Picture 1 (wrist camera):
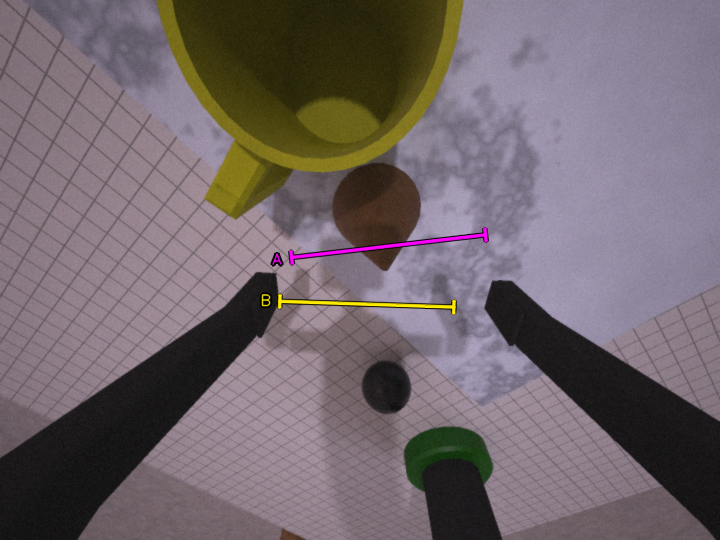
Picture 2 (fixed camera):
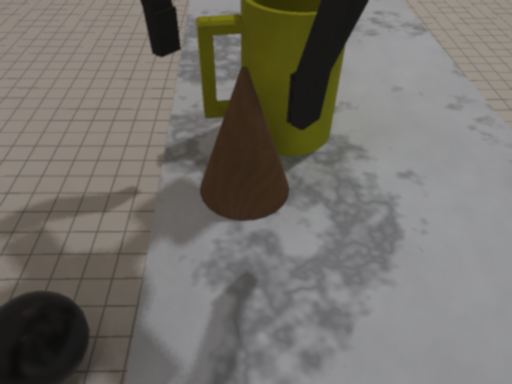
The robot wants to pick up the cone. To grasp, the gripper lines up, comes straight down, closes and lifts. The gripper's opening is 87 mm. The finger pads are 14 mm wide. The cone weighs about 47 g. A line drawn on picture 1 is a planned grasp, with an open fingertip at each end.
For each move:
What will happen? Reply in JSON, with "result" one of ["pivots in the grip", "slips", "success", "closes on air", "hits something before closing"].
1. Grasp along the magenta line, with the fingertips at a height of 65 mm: {"result": "success"}
